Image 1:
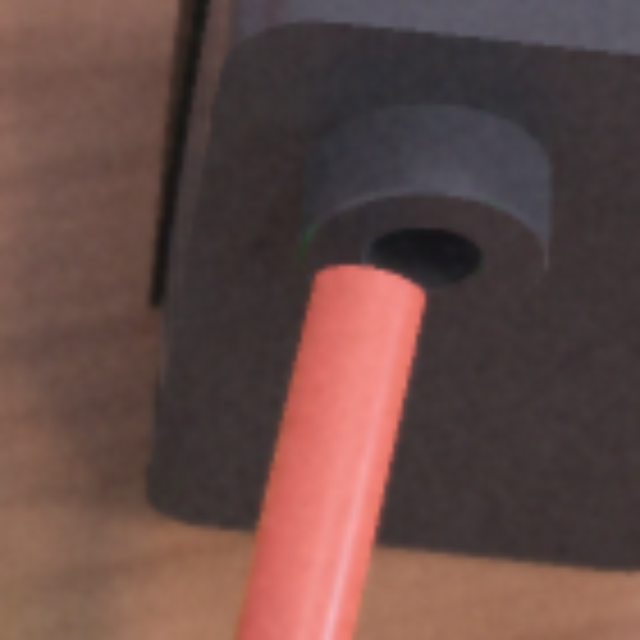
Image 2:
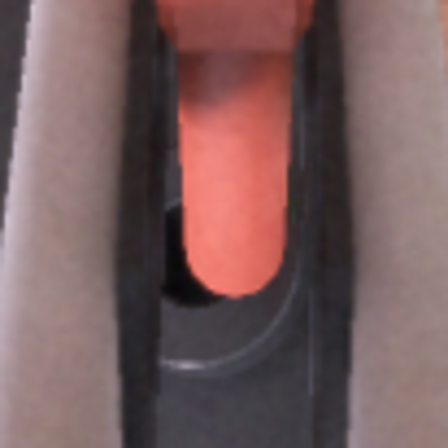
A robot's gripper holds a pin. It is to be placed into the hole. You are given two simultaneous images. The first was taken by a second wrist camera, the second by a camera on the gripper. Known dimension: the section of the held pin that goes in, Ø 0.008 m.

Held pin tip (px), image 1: (369, 290)
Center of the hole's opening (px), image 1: (423, 262)
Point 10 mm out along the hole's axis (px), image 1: (418, 381)
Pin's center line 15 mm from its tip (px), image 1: (326, 483)
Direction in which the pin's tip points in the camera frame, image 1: [0.24, -0.94, 0.24]
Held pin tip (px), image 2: (234, 245)
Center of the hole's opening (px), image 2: (194, 251)
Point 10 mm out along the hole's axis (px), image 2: (175, 231)
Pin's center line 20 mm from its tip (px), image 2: (234, 150)
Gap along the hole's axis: 3 mm
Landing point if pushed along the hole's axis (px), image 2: (239, 251)
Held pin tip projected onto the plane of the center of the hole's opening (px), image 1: (371, 255)
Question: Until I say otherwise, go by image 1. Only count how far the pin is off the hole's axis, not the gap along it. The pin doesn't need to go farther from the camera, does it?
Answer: Yes, it does.
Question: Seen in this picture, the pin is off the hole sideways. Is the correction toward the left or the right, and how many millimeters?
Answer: Toward the right, 4 mm
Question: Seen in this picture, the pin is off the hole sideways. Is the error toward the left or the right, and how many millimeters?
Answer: Toward the left, 4 mm
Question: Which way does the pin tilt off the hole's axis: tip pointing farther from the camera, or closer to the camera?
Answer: Closer
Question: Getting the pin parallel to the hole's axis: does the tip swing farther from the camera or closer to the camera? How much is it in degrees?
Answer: 9° farther
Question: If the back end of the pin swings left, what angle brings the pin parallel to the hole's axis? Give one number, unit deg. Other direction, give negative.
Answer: -9
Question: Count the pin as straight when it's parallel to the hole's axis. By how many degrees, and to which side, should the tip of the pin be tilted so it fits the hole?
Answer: 9° to the left
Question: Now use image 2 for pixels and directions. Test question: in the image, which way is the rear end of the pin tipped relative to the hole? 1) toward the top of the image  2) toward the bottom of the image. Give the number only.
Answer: 1
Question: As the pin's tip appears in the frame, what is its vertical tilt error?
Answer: Tip tilted down
